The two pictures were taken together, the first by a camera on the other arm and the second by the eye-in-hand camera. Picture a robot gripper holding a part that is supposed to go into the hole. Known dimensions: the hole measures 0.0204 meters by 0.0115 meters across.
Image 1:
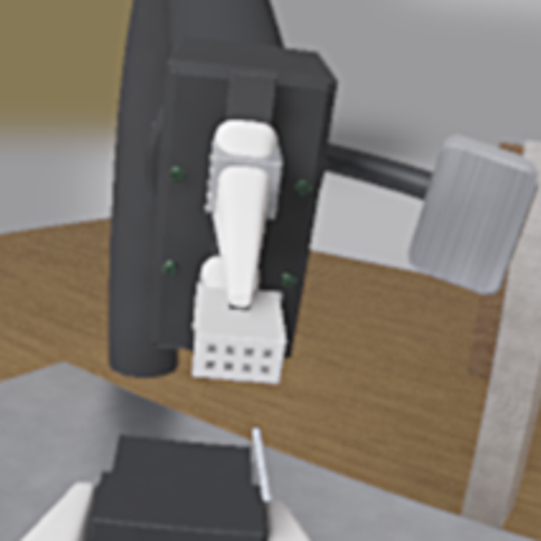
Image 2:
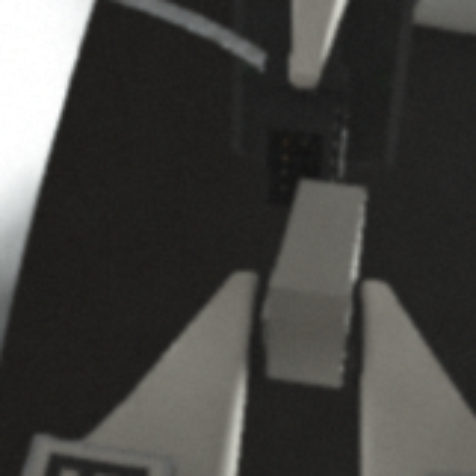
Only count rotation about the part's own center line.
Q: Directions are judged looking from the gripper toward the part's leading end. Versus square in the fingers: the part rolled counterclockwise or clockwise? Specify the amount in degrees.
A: 0.0°
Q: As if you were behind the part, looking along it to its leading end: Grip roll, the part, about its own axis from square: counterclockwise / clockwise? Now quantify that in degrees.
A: 0.0°
